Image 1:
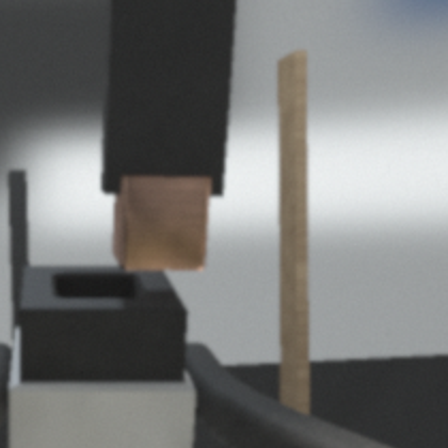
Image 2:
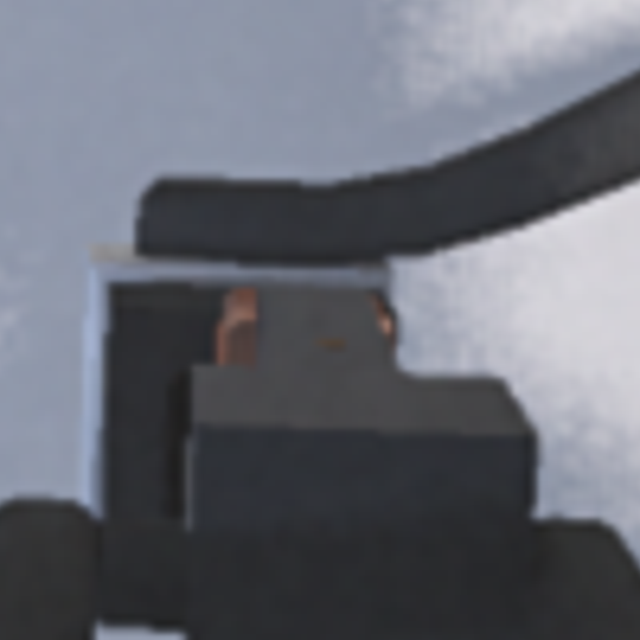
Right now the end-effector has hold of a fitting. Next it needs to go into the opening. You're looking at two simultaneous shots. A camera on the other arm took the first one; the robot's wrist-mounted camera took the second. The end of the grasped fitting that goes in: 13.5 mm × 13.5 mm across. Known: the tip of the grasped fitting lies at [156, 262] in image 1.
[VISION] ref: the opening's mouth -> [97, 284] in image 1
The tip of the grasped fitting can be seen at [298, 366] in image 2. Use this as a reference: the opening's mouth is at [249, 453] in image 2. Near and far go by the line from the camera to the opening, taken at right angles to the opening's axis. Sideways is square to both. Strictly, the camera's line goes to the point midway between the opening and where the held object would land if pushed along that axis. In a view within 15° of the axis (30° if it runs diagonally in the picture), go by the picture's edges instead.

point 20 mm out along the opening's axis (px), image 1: [99, 165]
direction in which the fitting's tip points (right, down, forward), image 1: [-0.02, 0.98, 0.21]
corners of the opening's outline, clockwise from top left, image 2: [174, 375], [331, 379], [323, 529], [168, 526]
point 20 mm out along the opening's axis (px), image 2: [273, 521]
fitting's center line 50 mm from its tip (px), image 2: [339, 538]
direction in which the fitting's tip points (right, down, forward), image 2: [0.00, -0.20, 0.98]
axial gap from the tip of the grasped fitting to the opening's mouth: 5 mm
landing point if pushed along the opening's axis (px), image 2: [292, 353]
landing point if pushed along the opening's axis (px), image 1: [155, 290]

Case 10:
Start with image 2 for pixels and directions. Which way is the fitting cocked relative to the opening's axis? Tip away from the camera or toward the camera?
away

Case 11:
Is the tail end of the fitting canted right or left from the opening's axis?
left

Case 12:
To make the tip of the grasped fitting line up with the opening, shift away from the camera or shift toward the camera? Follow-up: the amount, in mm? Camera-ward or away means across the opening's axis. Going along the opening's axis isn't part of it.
away, 7 mm

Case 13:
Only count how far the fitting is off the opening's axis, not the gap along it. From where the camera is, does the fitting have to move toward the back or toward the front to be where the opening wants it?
back

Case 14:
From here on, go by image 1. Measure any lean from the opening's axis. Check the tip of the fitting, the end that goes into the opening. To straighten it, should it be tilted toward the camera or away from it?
Away from it
